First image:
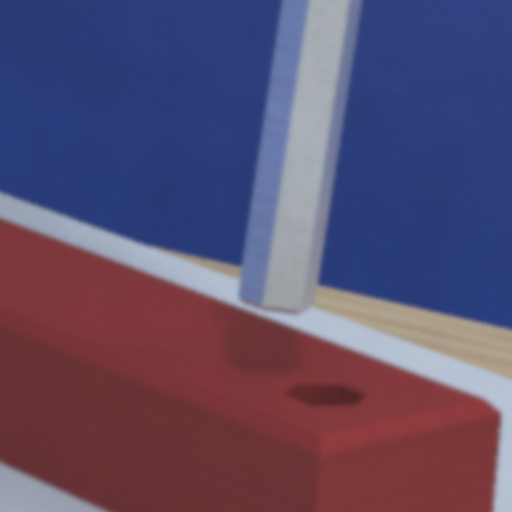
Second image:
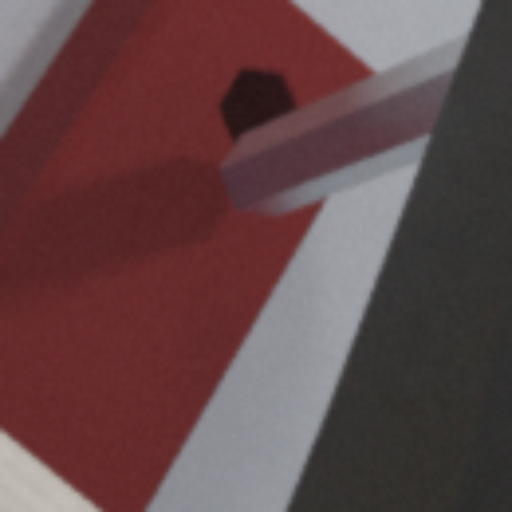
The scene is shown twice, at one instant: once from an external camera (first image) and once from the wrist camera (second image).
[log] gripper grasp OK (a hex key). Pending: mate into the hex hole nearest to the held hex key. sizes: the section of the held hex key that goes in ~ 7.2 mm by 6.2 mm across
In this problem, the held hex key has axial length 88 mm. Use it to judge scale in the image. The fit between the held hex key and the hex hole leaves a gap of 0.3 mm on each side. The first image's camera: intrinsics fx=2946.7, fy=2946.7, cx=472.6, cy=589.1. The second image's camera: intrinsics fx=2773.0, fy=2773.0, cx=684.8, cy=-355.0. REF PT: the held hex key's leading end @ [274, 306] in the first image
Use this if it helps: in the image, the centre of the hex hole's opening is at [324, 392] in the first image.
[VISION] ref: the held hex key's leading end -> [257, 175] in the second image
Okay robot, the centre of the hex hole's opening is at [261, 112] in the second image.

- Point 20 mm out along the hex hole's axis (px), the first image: [339, 177]
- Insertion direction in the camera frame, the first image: [-0.08, 0.93, 0.36]
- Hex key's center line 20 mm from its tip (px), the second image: [363, 132]
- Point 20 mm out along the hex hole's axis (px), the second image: [388, 83]
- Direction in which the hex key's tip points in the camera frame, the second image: [-0.52, 0.32, 0.79]
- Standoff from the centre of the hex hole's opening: 6.3 mm
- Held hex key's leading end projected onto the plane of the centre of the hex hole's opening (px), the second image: [219, 183]
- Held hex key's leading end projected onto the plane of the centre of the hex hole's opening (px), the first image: [270, 372]
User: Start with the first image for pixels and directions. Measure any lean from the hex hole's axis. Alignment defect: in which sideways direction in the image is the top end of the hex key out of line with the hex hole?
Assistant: Right
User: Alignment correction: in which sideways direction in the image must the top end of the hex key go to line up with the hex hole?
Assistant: Left
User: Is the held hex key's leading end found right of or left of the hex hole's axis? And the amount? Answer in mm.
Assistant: Left, 5.0 mm
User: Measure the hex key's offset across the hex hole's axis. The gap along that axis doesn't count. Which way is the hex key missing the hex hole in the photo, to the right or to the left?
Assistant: It's missing it to the left.
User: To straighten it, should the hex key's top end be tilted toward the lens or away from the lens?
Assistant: Toward the lens, 6 degrees.
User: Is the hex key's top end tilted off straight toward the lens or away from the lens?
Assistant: Away from the lens, 6 degrees.
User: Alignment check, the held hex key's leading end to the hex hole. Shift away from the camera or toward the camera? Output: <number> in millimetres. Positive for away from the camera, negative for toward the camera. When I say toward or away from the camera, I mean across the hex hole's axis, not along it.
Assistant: -5.1
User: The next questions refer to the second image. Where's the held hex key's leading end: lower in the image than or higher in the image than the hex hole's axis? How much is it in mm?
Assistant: Lower, 5.1 mm
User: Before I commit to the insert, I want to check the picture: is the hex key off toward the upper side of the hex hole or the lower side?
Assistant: It's off toward the lower side in the picture.
